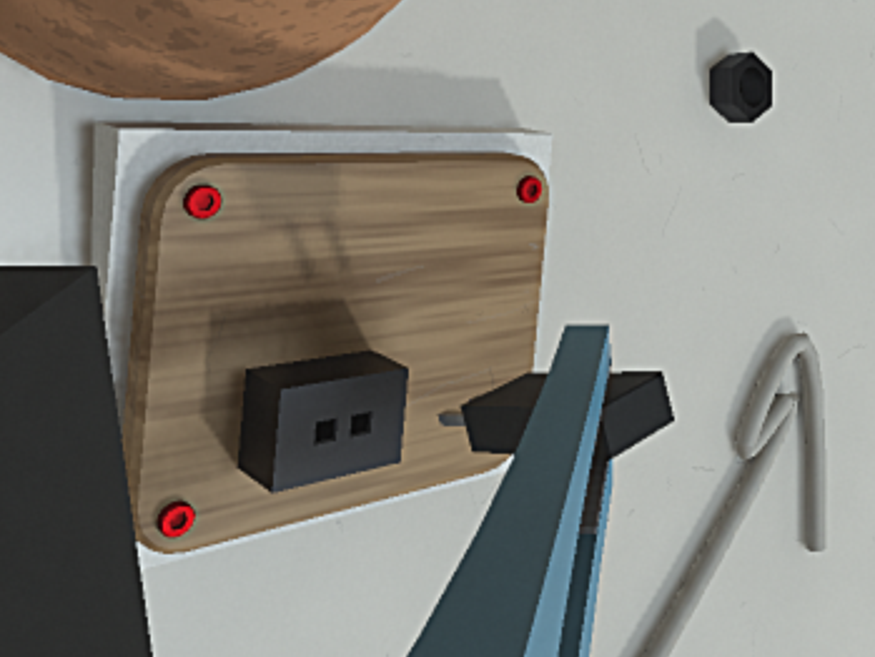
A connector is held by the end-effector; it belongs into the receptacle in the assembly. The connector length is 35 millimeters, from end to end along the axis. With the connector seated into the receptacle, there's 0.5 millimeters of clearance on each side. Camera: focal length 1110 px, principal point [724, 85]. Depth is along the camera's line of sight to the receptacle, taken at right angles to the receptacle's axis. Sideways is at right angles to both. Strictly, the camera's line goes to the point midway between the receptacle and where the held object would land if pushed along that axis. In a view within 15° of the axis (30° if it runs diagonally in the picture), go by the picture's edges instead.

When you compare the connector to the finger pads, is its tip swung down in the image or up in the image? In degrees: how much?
Down, 19°
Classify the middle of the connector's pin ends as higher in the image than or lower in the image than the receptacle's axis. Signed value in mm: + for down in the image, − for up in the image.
-9
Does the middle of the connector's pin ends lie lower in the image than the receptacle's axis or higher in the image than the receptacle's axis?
Higher
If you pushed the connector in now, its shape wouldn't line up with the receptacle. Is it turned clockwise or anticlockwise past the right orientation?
It's turned anticlockwise past it.
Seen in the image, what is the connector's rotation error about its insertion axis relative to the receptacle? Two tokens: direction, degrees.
anticlockwise 13
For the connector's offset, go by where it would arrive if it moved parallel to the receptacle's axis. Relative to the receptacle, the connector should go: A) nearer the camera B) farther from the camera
A
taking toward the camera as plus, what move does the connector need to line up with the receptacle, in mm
+8 mm
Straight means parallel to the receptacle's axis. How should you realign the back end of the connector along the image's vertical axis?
Tilt it down
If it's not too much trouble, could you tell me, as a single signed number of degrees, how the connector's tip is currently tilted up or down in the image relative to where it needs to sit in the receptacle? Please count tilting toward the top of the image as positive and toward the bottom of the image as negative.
-13°
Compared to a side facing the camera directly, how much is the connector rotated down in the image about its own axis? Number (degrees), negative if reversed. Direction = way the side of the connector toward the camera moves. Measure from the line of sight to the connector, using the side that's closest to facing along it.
24
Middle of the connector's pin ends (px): [458, 410]
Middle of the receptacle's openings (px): [343, 427]
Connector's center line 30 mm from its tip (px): [608, 414]
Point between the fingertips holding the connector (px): [591, 396]
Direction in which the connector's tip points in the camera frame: [-0.74, 0.17, 0.65]
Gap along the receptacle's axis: 9 mm
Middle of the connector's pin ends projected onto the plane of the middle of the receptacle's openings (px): [421, 391]
